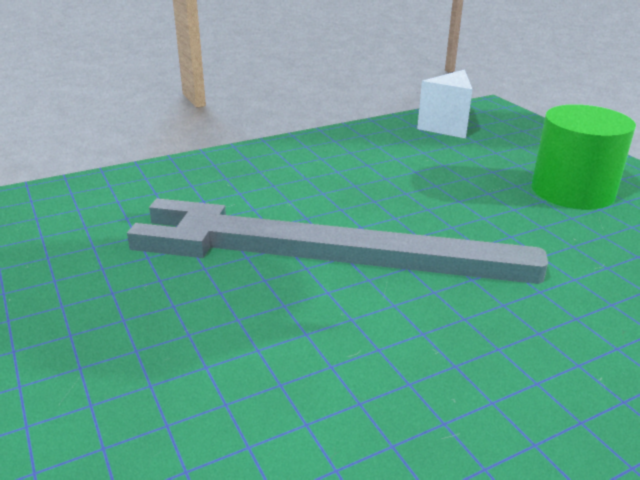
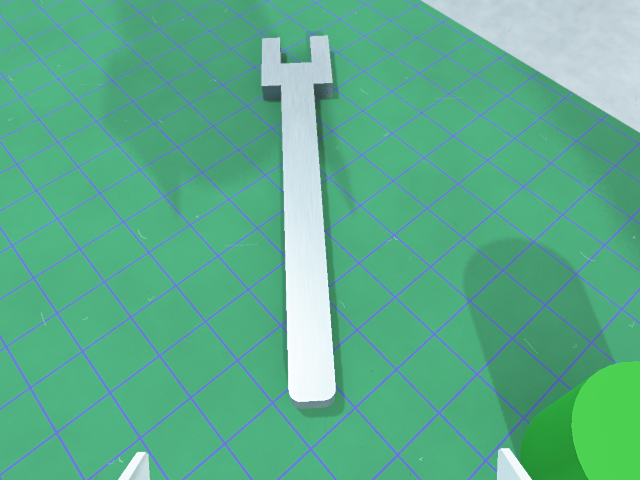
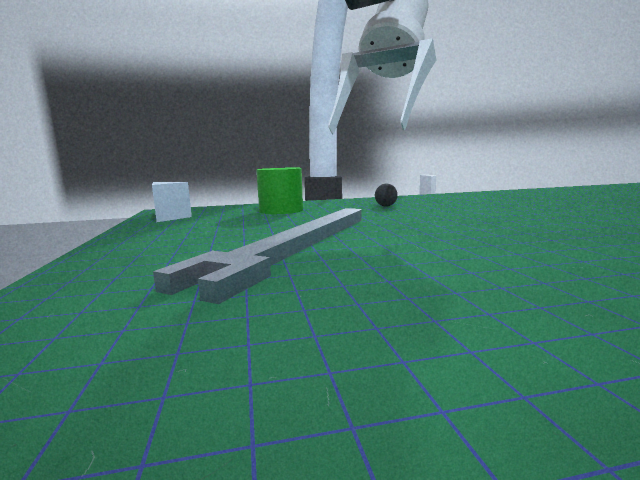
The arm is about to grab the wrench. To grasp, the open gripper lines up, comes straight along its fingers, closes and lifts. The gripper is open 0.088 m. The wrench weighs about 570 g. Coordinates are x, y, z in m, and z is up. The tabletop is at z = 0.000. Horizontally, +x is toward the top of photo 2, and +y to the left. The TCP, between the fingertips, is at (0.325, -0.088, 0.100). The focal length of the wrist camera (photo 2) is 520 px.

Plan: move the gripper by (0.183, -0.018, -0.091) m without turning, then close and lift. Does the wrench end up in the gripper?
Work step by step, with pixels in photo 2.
Open fingertips: (278, 160) and (428, 159)
Their height above the table: 0.009 m
Way in: clear.
The fingers overlap it by 0.011 m from their tips.
Width at the pads: 0.020 m
Once gripped, the pads press on it head-on.
Weight: about 570 g
Center of mass: (301, 169)
The pads can hold that.
Answer: Yes.
